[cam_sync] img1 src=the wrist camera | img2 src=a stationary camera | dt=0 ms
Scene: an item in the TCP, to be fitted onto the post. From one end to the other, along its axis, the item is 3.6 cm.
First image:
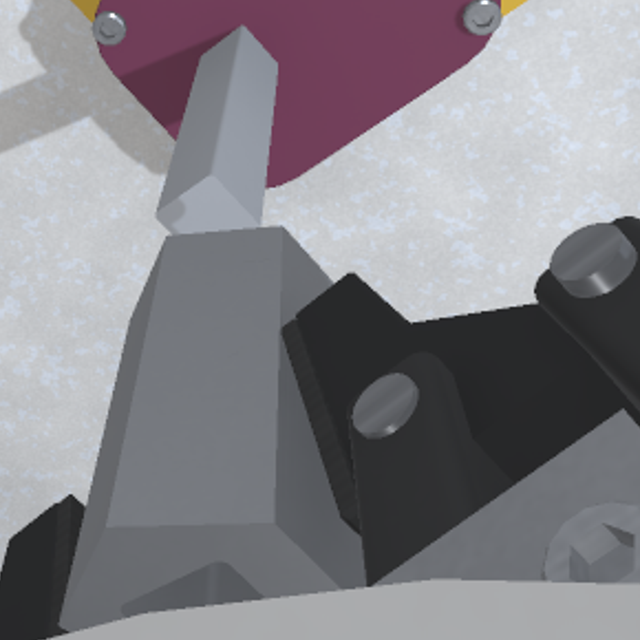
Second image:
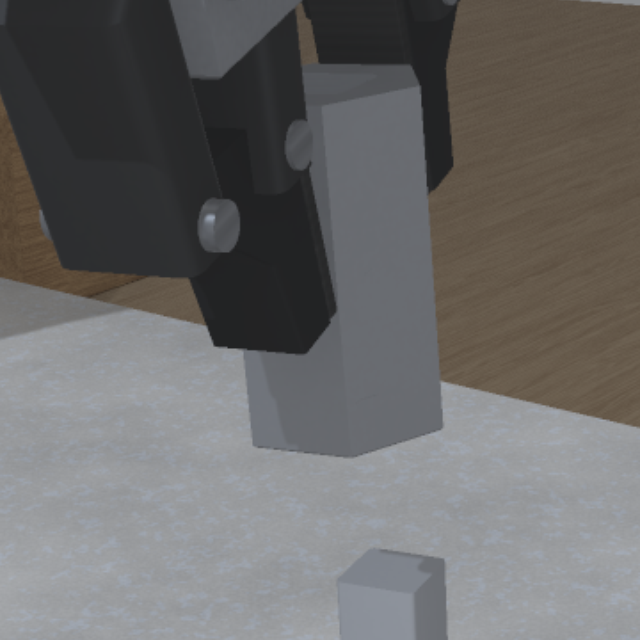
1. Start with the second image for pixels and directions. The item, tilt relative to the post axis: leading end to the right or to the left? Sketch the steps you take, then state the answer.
Leading end at (345, 419)
30 mm back along its center line: (322, 144)
If it were straight, that would be at (331, 144)
The difference has a component of 8.8 px to the left
At about 9.84 px/mm, that's 8.8 / 9.84 = 0.9 mm
Its back end leans asin(0.9 / 30) = 2° that way, so its leading end points to the right
Final answer: Right
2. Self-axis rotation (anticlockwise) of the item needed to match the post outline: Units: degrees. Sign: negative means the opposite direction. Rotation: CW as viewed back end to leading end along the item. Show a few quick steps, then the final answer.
Across its leading end, its midline runs from (258, 410) to (437, 429)
Matched to the post, that would run from (256, 411) to (438, 428)
So it's rolled about 2° clockwise
Final answer: 2
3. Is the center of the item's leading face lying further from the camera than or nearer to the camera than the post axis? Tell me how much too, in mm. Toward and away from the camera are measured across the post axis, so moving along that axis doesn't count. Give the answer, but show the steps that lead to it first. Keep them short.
The second image: leading end at (345, 419), post at (391, 570)
The first image: leading end at (239, 310), post at (207, 221)
Let g be the gap along the axis, d the offset away from the second image's camera, and s the offset to the right in the second image
s ≈ -4.2 mm
In the second image it looks 16.2 mm out along the axis: 0.9 g + 0.43 d = 16.2
In the first image it looks 8.2 mm out along the axis: 0.53 g + 0.82 d - 0.2 s = 8.2
Solving: g = 19.8 mm, d = -3.8 mm
Final answer: 3.8 mm nearer
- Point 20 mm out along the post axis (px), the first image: (187, 322)
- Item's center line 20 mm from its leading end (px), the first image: (226, 455)
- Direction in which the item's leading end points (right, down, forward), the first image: [0.14, -0.46, 0.87]
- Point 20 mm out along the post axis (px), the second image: (383, 402)
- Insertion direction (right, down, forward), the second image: [0.04, 0.94, 0.34]
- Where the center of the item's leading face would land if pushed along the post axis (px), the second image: (354, 586)
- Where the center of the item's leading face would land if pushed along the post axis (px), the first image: (251, 211)
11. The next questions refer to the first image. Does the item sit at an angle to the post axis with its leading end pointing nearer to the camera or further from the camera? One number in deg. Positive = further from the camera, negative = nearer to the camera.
-1
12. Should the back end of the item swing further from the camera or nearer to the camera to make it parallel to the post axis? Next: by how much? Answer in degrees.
1° nearer
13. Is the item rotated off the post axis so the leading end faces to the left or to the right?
Left
